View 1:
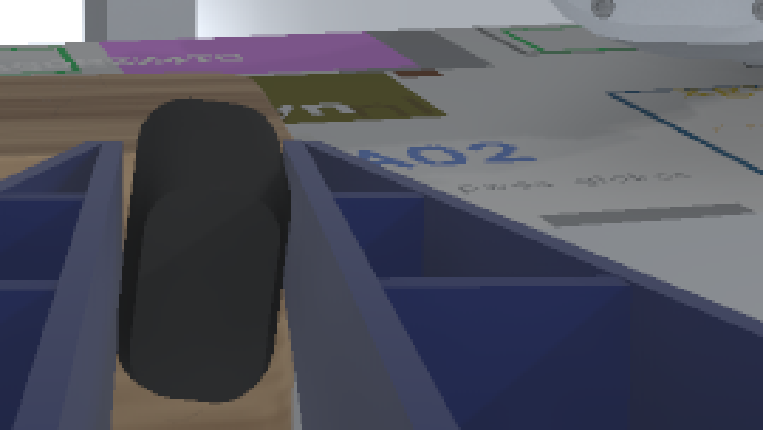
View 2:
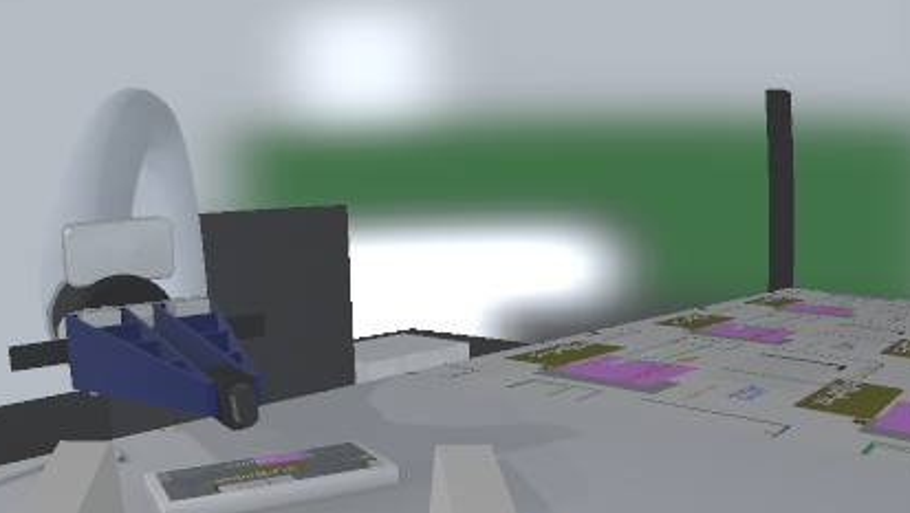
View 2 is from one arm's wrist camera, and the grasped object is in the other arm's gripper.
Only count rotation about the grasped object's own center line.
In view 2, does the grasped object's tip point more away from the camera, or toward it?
toward
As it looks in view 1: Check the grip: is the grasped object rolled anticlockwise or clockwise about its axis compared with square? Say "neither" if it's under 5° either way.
clockwise
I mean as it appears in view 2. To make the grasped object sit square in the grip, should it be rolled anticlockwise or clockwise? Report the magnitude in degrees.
6.7° clockwise
